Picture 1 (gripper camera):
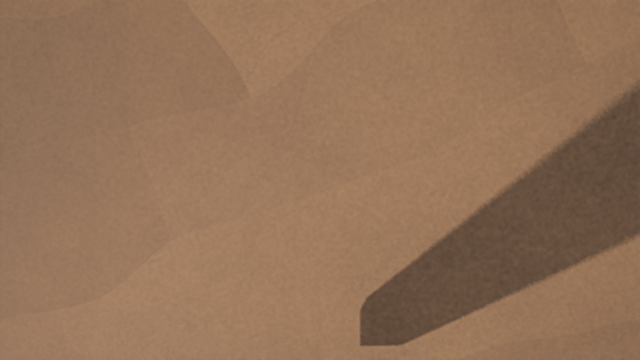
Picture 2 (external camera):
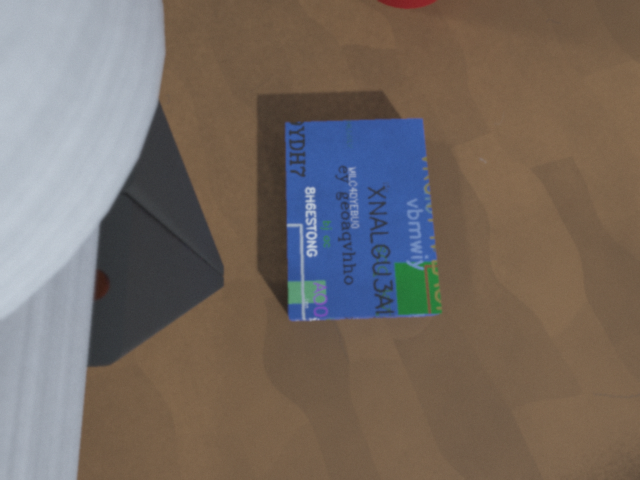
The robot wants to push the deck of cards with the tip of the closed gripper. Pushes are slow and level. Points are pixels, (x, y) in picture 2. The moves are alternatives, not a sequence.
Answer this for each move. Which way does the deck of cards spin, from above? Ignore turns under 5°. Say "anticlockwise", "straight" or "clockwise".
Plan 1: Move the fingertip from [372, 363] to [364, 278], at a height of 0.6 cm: straight
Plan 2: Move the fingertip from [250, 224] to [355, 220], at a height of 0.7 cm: straight
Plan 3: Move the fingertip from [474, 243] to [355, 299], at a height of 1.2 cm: clockwise
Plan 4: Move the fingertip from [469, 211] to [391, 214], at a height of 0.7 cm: straight
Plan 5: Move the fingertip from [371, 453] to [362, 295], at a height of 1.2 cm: straight
